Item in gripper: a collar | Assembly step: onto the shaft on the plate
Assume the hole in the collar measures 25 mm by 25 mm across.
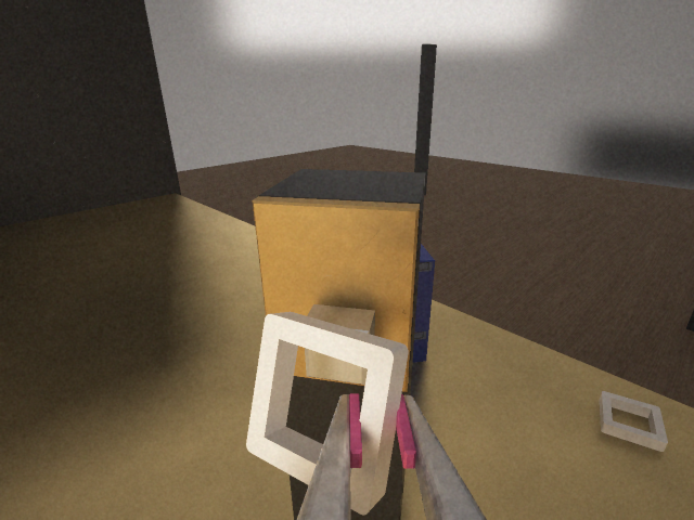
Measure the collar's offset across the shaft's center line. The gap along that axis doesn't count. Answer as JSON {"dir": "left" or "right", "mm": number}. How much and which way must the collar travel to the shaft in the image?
{"dir": "left", "mm": 2.9}

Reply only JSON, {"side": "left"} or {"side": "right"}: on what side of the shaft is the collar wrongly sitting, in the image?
{"side": "right"}

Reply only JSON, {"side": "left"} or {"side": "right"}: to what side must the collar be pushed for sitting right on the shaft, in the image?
{"side": "left"}

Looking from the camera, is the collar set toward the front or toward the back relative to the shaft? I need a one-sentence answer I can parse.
It is set toward the front.

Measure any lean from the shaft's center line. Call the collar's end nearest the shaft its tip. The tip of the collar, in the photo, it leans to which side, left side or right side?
right

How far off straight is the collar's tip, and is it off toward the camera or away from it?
18°, away from the camera
